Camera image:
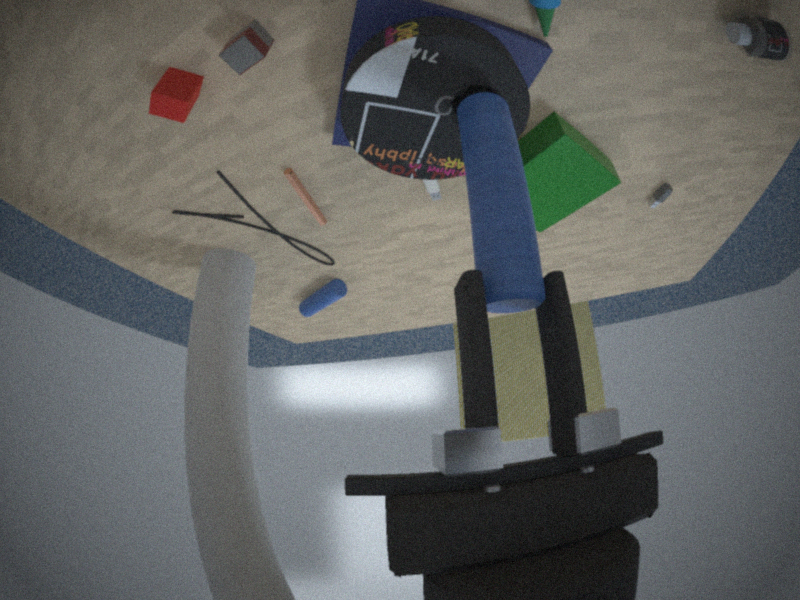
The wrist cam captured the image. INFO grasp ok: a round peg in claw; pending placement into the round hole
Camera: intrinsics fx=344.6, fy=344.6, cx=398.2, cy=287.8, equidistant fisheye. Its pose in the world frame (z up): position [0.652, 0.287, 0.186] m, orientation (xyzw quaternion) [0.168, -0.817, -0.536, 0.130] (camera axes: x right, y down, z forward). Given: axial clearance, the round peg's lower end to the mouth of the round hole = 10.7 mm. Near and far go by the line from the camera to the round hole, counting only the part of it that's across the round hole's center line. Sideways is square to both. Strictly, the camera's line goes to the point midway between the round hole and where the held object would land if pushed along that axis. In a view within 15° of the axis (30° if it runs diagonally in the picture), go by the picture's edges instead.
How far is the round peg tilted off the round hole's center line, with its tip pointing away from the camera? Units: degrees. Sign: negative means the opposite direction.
-4.7
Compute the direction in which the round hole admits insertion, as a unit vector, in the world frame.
[0.00, 0.00, -1.00]
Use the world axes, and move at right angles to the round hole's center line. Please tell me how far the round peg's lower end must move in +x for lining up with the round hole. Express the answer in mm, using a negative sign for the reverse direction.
-3
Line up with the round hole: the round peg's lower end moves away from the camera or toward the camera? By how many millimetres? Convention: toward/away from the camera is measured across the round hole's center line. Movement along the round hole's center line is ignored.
away, 6 mm
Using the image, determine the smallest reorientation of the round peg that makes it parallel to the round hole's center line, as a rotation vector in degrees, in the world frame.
[6, 1, 0]
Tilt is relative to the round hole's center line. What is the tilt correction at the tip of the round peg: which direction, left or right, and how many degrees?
Left, 4.0°
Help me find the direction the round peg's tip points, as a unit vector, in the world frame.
[0.01, -0.11, -0.99]
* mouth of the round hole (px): (476, 107)
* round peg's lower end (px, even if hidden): (482, 108)
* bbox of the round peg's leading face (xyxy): [460, 92, 503, 123]
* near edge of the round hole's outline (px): (470, 88)
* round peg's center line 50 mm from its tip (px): (497, 189)
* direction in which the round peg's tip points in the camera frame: [0.00, -0.96, 0.29]
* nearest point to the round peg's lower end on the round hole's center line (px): (480, 119)
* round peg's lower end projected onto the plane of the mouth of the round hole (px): (478, 97)
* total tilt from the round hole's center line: 6.2 degrees
